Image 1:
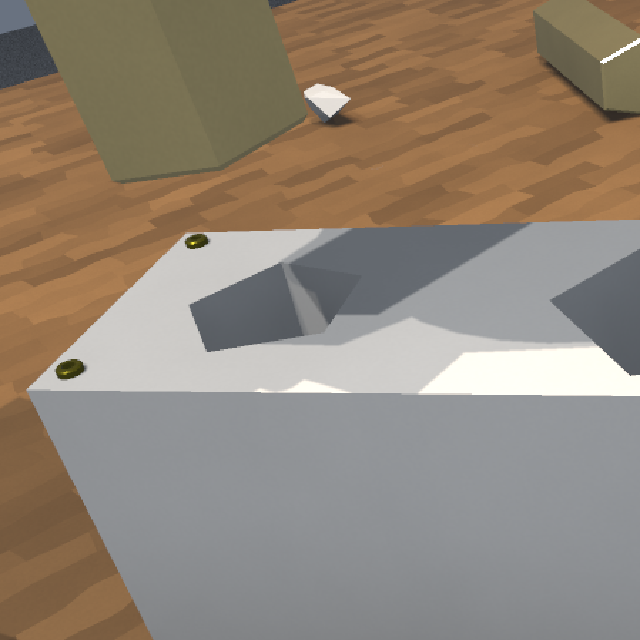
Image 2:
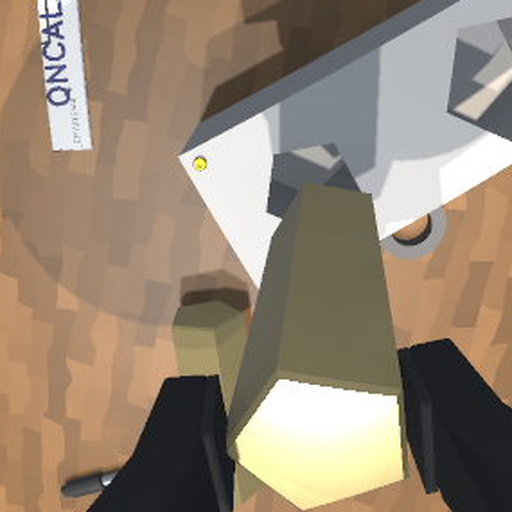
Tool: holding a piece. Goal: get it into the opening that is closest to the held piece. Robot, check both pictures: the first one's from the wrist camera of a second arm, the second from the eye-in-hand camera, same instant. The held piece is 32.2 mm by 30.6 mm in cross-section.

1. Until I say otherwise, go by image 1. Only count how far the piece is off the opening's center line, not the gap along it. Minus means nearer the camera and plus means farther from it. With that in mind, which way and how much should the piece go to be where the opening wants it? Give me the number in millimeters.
+5 mm

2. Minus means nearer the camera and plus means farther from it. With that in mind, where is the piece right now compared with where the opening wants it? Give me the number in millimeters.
-5 mm

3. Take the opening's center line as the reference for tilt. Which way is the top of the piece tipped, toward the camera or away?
away

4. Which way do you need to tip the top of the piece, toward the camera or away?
toward

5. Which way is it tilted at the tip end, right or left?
right

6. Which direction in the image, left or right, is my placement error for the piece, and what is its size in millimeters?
Left, 2 mm
